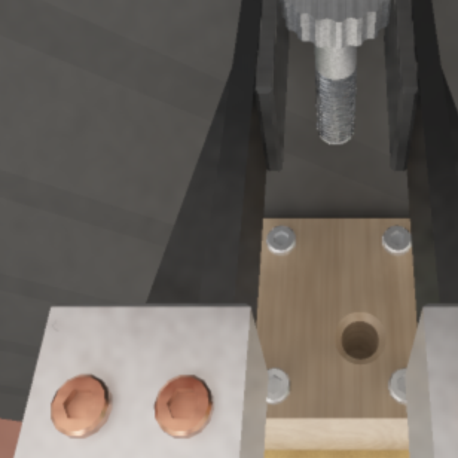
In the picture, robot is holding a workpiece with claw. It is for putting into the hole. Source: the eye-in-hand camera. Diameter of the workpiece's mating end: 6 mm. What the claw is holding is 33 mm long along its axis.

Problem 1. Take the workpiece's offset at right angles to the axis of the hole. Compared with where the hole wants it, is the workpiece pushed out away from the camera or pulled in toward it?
Pushed out

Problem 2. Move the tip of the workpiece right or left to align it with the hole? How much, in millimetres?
5 mm right

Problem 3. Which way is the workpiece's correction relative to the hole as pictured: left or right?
Right

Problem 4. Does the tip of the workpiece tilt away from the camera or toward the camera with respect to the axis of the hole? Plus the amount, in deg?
0°

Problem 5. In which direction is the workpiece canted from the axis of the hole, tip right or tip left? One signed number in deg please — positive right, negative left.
0
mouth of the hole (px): (360, 337)
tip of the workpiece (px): (335, 129)
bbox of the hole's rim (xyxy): [341, 318, 379, 357]
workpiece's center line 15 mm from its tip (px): (335, 71)
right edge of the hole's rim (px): (379, 338)
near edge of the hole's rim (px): (359, 357)
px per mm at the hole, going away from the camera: 5.2
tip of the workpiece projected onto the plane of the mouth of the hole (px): (336, 256)
